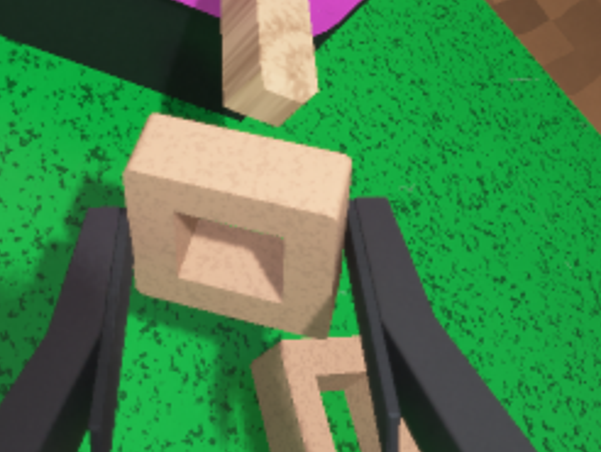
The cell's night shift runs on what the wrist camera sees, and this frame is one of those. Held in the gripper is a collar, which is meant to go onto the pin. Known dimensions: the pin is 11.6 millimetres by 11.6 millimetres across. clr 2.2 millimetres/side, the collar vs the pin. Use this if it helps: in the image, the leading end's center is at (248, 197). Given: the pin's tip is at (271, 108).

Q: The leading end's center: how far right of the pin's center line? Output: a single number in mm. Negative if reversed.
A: -4.4

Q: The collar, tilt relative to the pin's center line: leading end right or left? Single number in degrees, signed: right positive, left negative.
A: 17.2
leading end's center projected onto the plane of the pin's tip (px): (244, 96)
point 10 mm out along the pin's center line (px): (274, 159)

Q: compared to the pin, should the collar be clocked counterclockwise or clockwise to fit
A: clockwise

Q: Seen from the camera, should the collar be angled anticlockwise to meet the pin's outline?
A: No
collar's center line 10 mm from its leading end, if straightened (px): (251, 260)

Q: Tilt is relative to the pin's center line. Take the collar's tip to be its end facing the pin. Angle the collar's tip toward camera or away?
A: toward

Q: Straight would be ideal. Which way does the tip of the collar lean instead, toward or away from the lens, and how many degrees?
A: Away from the lens, 5.8°
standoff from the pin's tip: 18.7 mm
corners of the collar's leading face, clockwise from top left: (148, 110), (353, 154), (341, 278), (159, 234)
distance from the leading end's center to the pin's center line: 5.7 mm
